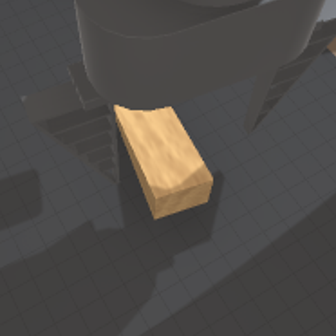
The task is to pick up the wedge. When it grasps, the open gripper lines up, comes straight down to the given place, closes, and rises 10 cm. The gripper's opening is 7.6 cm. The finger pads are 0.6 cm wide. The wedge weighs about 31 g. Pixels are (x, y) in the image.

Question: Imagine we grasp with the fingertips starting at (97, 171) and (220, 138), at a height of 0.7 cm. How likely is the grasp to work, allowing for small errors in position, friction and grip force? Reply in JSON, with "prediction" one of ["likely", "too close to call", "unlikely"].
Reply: {"prediction": "likely"}
